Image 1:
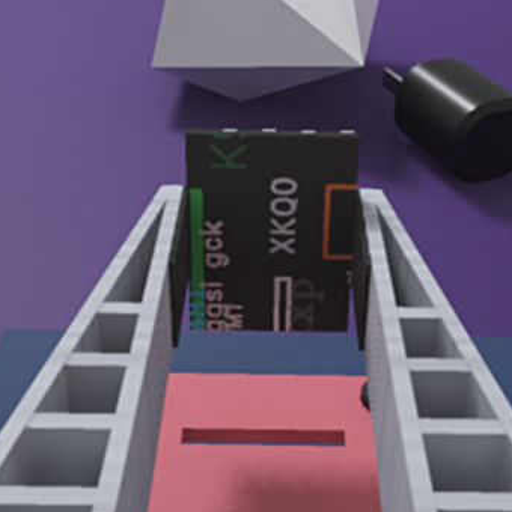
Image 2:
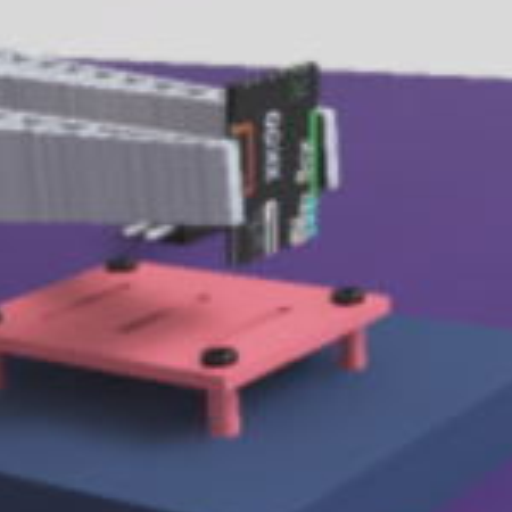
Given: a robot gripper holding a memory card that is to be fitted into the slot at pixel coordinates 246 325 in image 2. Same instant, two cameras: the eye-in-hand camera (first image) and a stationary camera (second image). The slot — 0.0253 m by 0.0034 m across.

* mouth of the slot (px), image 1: (263,437)
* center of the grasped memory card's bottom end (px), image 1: (269,328)
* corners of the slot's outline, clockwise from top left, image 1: (182,427), (344,430), (346,446), (180,444)
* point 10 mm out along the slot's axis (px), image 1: (264,388)
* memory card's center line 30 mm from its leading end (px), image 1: (272,146)
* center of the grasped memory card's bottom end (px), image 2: (272,250)
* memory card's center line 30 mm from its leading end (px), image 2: (273,84)
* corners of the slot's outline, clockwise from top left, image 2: (195,344), (279,306), (294,308), (210,346)
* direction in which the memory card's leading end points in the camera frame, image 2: [-0.02, 0.94, 0.34]
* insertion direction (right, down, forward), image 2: [0.05, 0.95, 0.29]
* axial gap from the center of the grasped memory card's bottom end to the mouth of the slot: 15 mm
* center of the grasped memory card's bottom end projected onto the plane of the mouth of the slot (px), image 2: (278,332)
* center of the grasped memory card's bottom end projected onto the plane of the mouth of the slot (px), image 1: (267,402)
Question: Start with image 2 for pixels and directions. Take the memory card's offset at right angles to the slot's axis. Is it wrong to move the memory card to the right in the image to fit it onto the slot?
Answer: Yes
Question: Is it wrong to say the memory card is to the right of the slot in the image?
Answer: No
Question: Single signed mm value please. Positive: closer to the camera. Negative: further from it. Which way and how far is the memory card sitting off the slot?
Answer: 5
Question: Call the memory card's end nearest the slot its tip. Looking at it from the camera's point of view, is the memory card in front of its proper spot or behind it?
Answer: front
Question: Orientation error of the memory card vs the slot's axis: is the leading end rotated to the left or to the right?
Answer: left
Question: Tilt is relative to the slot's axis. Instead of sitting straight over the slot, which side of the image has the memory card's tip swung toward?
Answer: Left
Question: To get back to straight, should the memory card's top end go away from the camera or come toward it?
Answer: Away
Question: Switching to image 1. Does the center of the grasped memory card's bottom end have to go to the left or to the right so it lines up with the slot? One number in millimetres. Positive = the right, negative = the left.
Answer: -1
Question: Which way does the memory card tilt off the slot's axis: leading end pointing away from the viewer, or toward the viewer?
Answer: toward
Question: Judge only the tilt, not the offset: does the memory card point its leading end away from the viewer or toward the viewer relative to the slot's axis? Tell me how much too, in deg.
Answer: toward, 5 degrees
